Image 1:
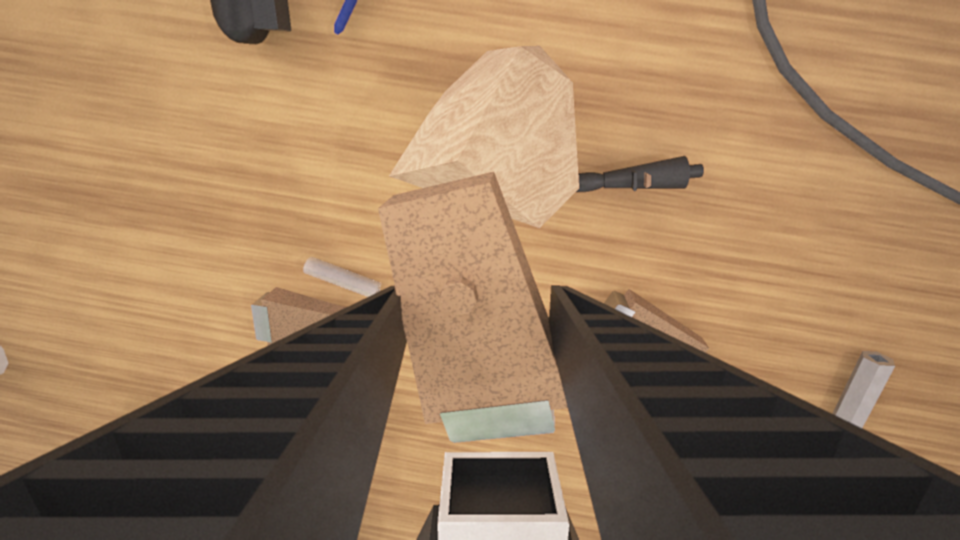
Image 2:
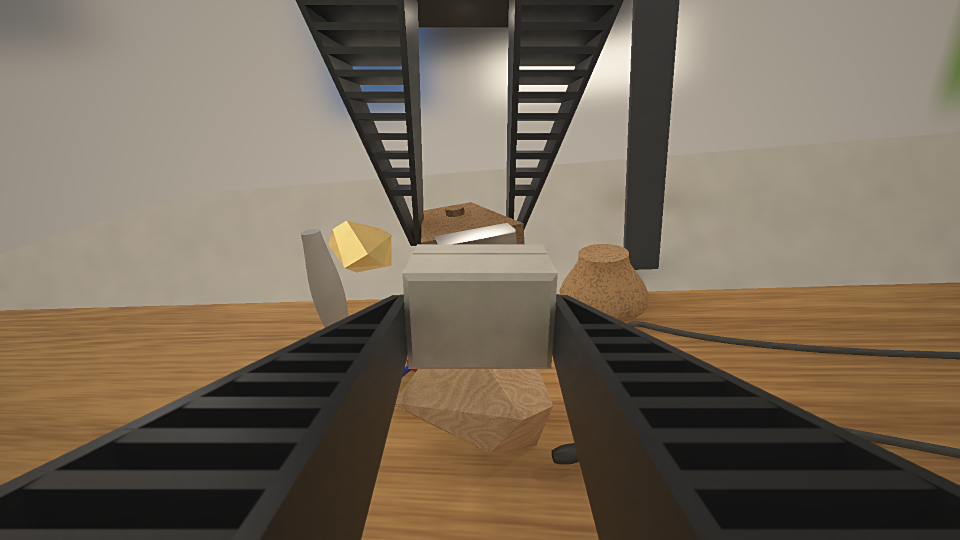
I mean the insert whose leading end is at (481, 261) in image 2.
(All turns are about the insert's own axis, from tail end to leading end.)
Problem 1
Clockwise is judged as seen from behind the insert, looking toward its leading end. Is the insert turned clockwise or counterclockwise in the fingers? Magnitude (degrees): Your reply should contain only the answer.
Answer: Clockwise, 7°
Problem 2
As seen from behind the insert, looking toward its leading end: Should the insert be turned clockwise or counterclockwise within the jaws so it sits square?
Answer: Counterclockwise
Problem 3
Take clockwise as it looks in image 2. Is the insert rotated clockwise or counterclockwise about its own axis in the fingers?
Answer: Counterclockwise
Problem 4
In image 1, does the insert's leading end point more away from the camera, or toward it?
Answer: Away
